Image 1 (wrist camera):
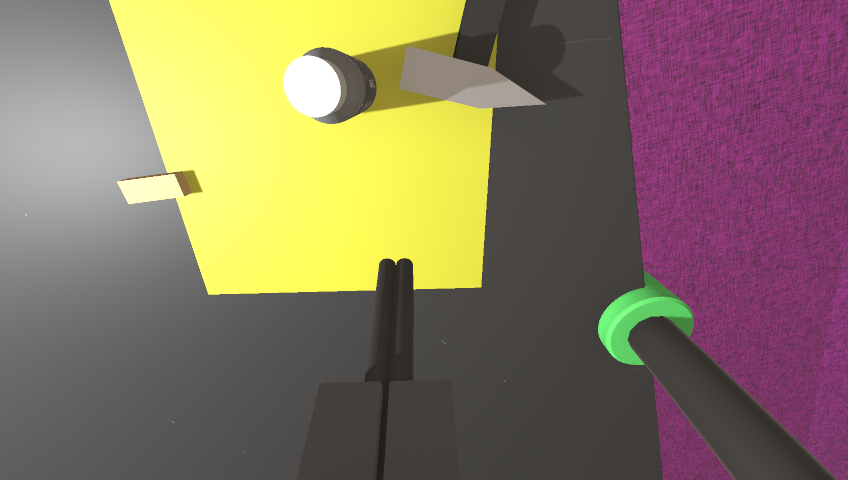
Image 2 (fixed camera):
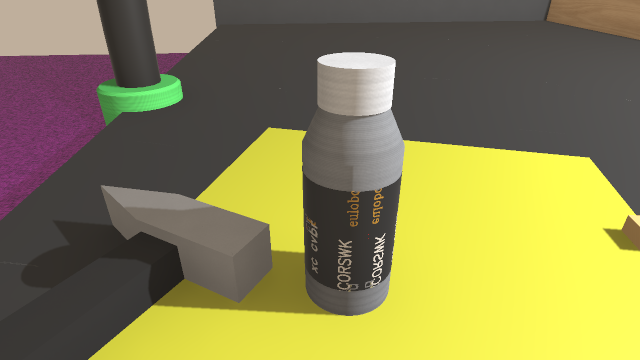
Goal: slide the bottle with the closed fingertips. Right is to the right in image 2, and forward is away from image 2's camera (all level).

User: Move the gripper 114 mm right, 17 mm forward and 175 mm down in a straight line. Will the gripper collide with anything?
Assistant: Yes
